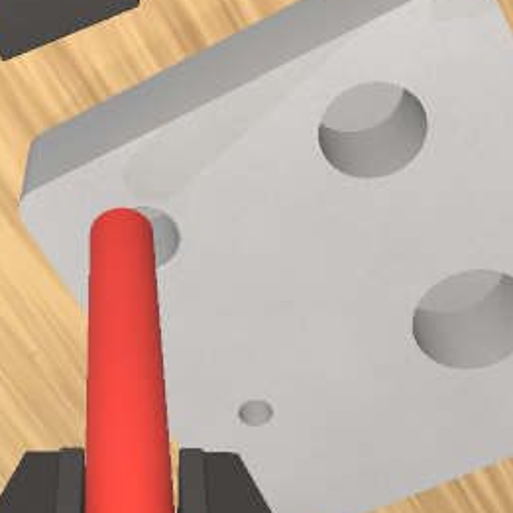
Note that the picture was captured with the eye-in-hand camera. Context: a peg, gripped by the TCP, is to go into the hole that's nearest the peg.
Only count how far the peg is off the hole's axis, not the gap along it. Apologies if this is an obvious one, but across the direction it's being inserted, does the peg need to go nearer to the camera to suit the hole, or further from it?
further
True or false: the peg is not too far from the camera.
True
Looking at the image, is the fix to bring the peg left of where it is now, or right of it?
The fix is to bring it right.
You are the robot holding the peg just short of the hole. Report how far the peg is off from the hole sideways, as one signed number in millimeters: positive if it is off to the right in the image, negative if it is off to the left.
-3 mm
